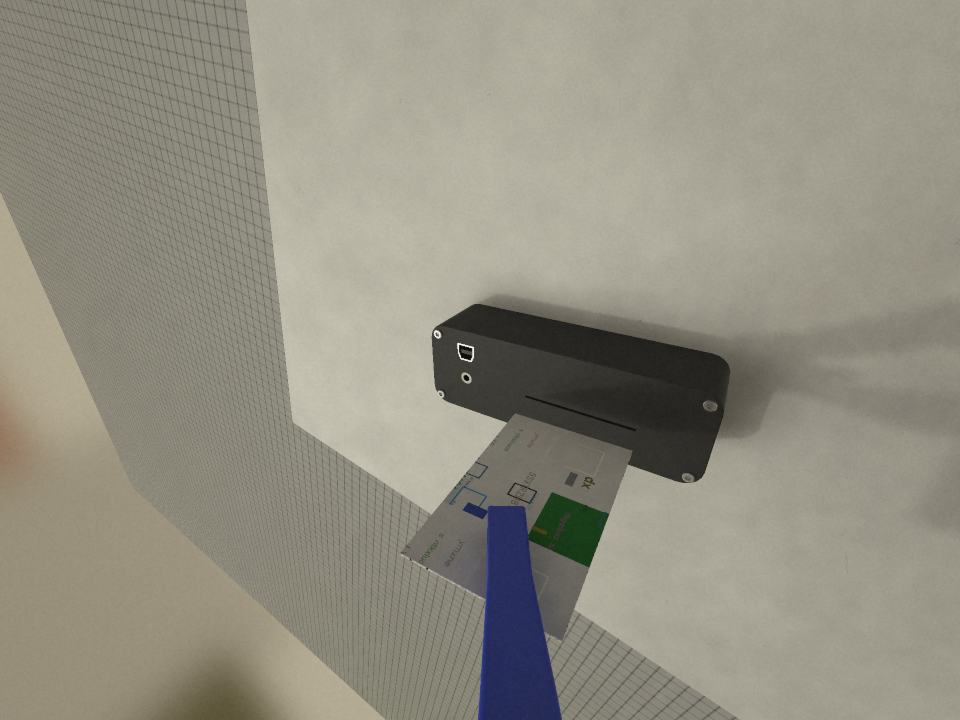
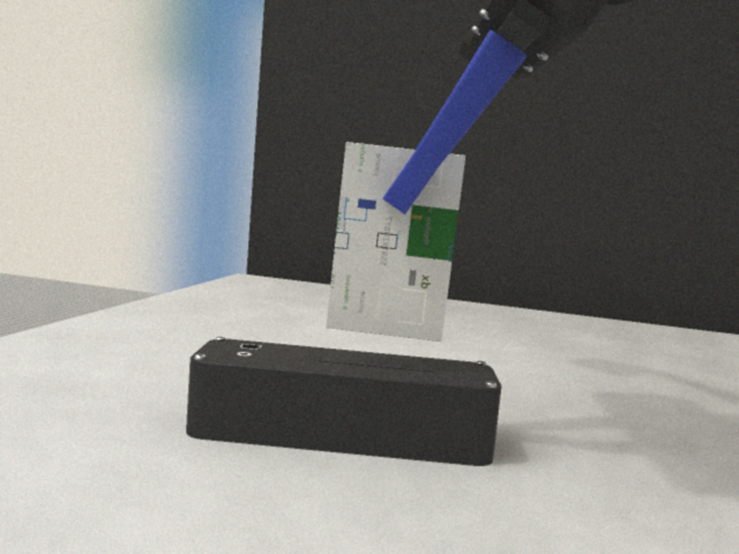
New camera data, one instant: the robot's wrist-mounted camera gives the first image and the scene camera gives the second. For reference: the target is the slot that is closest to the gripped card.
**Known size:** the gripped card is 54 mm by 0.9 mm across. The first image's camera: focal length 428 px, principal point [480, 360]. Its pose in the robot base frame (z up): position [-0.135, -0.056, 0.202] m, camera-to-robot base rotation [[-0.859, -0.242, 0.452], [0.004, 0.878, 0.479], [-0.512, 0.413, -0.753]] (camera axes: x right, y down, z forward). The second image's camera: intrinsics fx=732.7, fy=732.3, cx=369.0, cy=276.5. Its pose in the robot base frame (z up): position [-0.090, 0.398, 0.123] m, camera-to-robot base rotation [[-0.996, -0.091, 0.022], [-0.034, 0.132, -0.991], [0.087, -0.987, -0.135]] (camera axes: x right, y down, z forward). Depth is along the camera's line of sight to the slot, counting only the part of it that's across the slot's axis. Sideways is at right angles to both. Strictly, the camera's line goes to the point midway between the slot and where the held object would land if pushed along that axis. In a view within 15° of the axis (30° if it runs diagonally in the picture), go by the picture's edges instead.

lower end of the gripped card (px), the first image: [570, 431]
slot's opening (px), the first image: [577, 412]
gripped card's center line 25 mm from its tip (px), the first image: [549, 465]
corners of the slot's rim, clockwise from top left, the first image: [526, 395], [633, 428], [633, 430], [526, 397]
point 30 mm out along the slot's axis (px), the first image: [552, 448]
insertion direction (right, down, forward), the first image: [0.51, -0.41, 0.75]
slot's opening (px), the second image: [375, 366]
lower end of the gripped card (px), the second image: [383, 334]
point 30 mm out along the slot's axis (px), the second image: [381, 303]
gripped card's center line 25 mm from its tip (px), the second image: [389, 282]
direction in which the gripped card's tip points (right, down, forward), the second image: [-0.11, 0.98, 0.14]
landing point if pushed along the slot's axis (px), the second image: [380, 366]
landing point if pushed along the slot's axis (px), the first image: [581, 413]

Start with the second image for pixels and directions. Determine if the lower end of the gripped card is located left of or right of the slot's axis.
right

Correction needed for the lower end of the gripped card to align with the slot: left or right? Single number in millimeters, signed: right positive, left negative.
-2

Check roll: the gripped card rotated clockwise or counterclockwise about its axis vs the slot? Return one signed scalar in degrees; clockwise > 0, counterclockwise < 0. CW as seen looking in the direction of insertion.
0

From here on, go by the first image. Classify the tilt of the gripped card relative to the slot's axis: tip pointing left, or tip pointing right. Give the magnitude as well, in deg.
1 degree left
